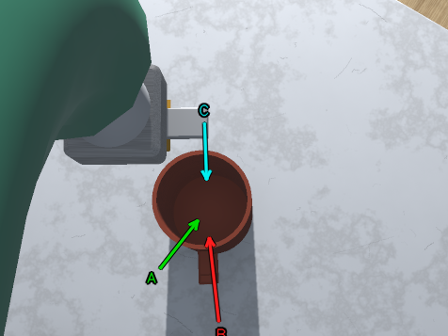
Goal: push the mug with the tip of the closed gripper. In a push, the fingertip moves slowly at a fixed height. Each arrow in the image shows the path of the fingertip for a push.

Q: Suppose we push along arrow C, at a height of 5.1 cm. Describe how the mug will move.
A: It slides along with almost no turn.
